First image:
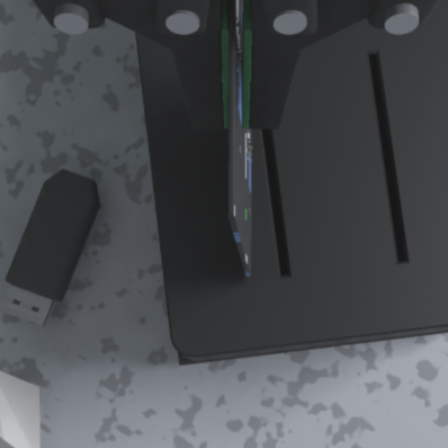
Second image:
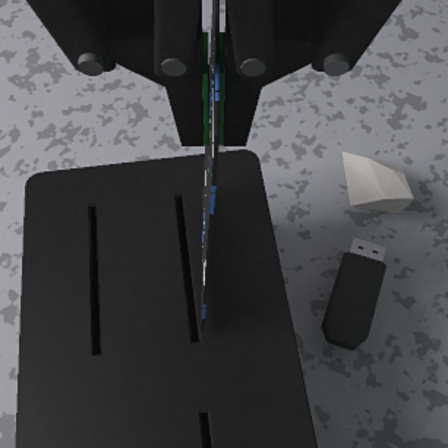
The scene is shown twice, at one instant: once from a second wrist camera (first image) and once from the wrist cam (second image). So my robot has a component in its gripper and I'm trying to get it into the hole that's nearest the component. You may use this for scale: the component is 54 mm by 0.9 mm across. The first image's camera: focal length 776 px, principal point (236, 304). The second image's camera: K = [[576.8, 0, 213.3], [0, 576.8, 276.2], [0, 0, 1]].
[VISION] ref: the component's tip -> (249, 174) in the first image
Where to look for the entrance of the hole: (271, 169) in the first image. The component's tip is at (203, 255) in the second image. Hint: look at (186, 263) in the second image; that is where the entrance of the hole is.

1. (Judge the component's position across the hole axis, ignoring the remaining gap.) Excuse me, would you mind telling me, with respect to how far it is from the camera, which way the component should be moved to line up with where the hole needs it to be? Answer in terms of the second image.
Nearer the camera

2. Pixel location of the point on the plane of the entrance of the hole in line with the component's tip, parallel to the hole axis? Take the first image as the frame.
(249, 176)

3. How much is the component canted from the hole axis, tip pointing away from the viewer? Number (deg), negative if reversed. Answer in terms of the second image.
-0.7

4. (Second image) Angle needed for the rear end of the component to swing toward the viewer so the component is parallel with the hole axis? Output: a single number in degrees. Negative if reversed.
0.7

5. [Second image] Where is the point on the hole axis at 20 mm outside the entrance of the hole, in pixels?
(182, 230)

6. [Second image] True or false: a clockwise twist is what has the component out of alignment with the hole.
True

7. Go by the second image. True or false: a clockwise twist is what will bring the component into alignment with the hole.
False

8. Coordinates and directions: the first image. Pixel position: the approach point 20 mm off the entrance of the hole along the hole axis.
(276, 145)

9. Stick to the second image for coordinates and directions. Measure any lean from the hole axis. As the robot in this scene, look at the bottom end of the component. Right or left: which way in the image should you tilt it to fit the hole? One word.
right

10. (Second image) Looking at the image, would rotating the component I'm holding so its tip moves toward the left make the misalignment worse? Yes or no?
Yes

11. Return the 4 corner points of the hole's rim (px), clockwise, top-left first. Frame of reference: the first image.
(253, 67), (261, 66), (288, 273), (280, 274)

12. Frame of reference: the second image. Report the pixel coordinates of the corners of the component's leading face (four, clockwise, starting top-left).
(203, 192), (205, 192), (204, 327), (201, 327)

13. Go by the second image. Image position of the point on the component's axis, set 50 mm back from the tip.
(209, 153)

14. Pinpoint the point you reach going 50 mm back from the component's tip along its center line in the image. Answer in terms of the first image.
(241, 110)

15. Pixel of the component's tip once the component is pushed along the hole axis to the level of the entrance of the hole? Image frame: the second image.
(203, 258)

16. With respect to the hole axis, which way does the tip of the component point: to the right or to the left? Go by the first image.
Right

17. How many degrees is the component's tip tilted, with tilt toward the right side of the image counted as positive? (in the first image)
3.8°
